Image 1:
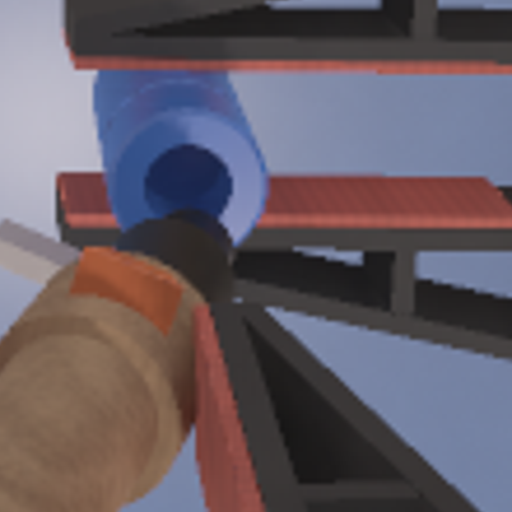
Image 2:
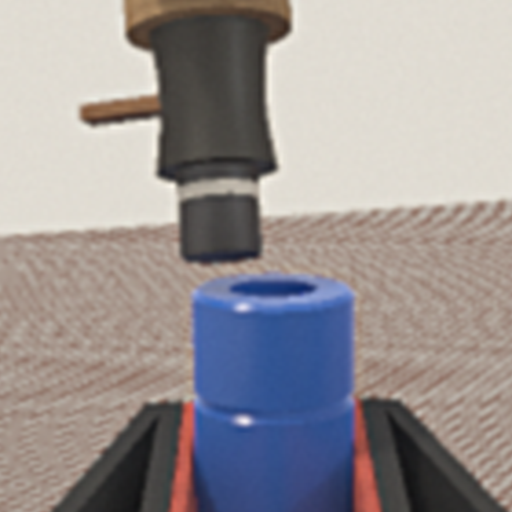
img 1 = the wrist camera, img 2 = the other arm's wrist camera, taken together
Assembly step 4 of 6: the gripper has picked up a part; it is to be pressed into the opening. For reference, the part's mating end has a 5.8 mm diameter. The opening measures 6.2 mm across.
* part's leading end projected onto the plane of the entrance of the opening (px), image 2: (222, 289)
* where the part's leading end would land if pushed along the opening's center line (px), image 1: (191, 235)
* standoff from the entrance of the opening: 2.2 mm
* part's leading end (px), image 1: (194, 246)

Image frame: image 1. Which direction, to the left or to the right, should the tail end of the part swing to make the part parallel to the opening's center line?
right

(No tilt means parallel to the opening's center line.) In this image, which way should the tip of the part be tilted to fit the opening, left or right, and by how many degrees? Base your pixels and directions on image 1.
Left, 20.1 degrees
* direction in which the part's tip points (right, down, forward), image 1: [0.37, -0.23, 0.90]

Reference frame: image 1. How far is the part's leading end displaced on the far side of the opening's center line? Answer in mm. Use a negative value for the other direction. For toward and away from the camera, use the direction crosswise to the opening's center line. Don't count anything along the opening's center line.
3.5

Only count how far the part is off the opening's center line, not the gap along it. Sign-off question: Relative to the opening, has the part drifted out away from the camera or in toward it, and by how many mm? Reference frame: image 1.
Out away from the camera, 3.5 mm
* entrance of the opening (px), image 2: (273, 288)
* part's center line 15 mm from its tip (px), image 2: (209, 49)
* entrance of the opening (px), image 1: (188, 187)
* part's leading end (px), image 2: (222, 257)
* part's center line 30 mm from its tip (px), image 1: (54, 445)
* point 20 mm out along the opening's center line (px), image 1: (218, 293)
